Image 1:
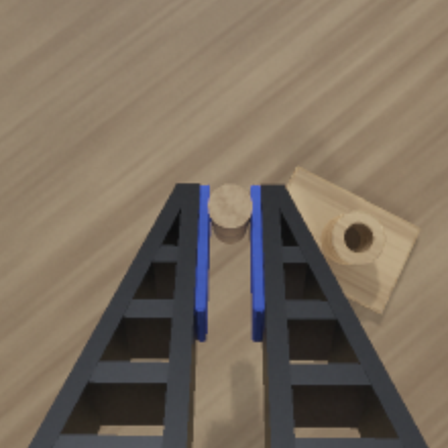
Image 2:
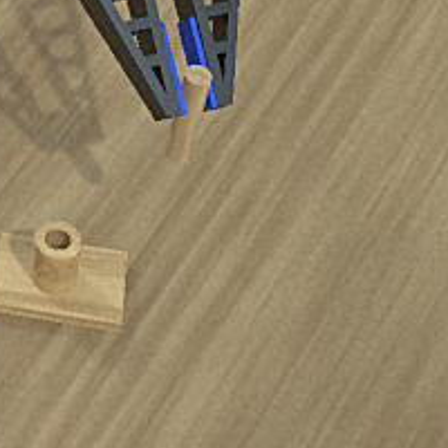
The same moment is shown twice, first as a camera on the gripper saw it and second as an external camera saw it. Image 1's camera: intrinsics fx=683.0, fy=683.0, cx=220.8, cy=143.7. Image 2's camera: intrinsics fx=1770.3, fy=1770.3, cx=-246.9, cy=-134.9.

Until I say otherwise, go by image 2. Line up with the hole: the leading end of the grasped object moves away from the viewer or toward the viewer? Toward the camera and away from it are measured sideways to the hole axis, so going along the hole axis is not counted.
Toward

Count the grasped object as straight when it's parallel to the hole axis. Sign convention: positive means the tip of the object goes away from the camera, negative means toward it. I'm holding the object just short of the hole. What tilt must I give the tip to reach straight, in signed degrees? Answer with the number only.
-2

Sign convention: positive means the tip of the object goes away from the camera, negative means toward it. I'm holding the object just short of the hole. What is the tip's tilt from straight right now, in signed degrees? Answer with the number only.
2

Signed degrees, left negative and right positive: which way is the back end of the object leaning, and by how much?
+3°
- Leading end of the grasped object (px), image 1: (230, 226)
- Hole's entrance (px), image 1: (359, 237)
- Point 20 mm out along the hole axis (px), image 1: (379, 234)
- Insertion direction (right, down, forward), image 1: [-0.02, 0.17, 0.99]
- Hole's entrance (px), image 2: (58, 238)
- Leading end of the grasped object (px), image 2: (177, 153)
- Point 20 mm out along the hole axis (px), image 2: (63, 193)
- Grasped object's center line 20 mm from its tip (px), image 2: (190, 106)
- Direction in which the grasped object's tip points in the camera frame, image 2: [0.00, 0.73, 0.68]
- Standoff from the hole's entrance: 28 mm
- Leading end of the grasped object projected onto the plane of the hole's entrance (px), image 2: (166, 217)
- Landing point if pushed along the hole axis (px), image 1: (226, 232)

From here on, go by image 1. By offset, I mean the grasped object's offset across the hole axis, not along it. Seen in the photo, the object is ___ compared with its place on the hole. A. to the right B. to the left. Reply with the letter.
B

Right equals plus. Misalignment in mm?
-32 mm
